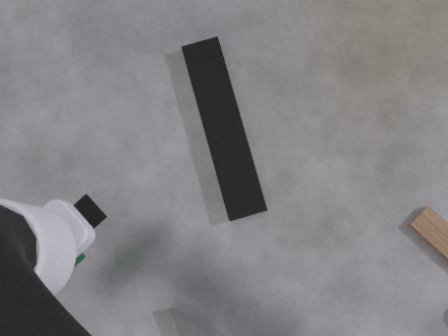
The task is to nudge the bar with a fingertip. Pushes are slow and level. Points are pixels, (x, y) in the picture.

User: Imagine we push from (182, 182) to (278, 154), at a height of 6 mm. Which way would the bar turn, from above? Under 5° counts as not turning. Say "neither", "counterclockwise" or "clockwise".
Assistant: counterclockwise
